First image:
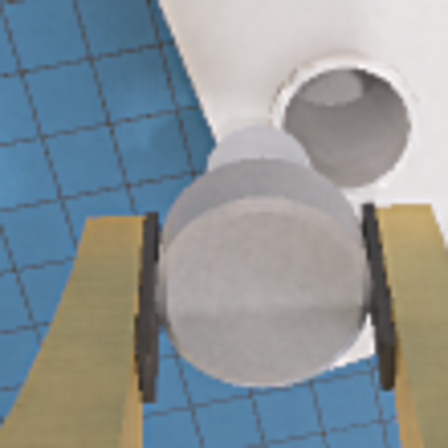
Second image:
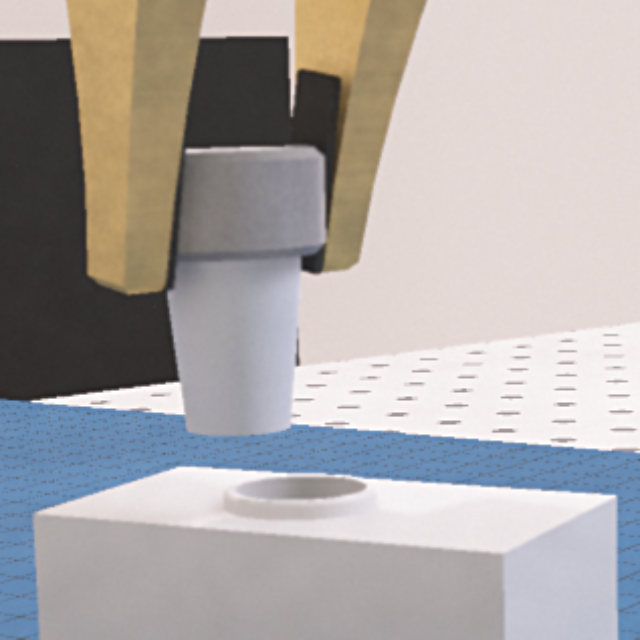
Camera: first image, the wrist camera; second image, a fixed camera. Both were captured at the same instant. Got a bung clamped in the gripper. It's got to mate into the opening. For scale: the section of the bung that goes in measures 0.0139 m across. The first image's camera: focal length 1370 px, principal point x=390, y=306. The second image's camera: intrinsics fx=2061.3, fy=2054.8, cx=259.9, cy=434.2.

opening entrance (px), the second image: x=300, y=487
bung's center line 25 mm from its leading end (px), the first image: x=263, y=280

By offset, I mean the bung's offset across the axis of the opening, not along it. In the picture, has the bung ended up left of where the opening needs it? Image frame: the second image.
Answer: Yes

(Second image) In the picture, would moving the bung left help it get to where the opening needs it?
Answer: No
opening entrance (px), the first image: x=346, y=129
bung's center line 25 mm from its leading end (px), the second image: x=230, y=189
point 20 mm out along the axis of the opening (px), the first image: x=360, y=201
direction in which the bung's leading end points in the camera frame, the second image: [0.03, 0.99, 0.16]
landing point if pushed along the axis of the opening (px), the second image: x=241, y=503
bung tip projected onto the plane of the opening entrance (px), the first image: x=257, y=144
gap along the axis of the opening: 8 mm
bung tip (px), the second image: x=238, y=427
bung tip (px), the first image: x=259, y=173
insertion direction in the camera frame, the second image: [0.04, 0.99, 0.16]
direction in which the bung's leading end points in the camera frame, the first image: [-0.10, -0.48, 0.87]

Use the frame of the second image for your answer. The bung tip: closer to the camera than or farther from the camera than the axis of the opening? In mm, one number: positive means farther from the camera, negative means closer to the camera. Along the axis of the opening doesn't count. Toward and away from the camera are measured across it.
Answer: -8

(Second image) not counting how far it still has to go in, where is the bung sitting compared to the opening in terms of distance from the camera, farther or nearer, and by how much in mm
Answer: nearer, 8 mm

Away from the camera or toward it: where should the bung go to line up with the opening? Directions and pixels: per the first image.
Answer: Toward it
